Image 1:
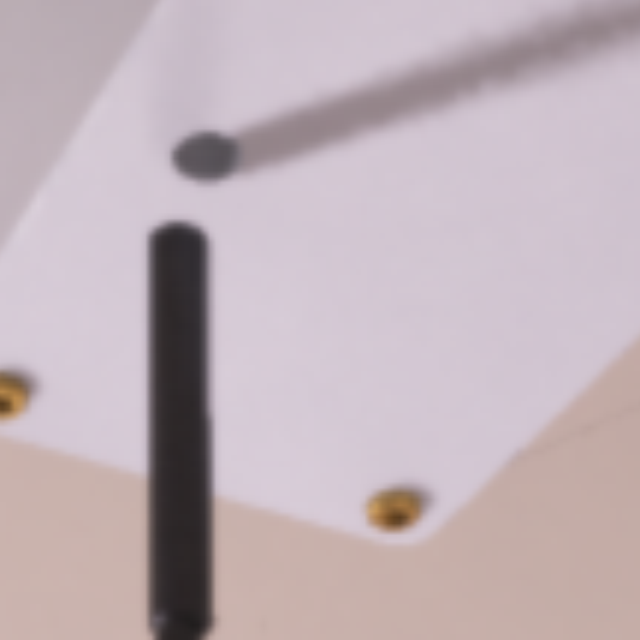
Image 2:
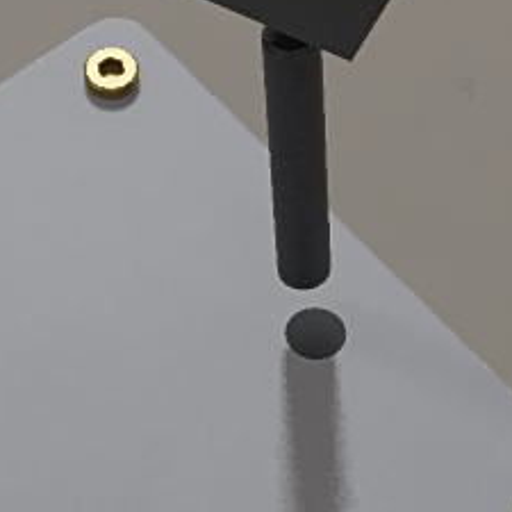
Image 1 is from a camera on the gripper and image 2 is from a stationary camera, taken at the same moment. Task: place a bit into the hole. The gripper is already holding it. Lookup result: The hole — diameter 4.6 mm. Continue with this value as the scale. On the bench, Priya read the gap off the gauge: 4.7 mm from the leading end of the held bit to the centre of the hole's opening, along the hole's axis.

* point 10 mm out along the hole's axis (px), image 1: (209, 279)
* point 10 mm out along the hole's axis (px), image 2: (324, 262)
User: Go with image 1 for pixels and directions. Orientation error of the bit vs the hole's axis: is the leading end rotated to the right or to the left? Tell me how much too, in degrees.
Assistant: 0°
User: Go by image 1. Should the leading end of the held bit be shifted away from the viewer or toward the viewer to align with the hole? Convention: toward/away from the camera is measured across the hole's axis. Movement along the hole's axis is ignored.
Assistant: toward
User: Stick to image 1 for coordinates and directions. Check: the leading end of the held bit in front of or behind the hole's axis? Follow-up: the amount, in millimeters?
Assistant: behind, 2.0 mm
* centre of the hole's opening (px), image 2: (315, 333)
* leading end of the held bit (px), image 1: (178, 235)
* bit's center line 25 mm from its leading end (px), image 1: (181, 584)
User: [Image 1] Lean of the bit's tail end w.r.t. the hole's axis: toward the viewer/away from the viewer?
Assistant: away
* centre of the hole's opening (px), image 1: (207, 157)
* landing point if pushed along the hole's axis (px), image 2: (300, 304)
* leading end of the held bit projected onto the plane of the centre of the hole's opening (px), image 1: (177, 180)
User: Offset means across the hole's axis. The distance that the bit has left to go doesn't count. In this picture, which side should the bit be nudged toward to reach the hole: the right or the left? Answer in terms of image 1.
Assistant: It should be nudged toward the right.
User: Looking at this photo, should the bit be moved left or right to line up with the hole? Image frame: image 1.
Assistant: It should be moved right.
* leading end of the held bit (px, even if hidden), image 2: (304, 271)
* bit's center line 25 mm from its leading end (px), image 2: (292, 61)
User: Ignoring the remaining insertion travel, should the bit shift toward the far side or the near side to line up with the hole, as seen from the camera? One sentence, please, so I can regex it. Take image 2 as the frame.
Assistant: It should shift toward the near side.
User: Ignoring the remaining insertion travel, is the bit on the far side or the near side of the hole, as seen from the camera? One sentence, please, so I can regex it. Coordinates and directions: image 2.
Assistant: It is on the far side.
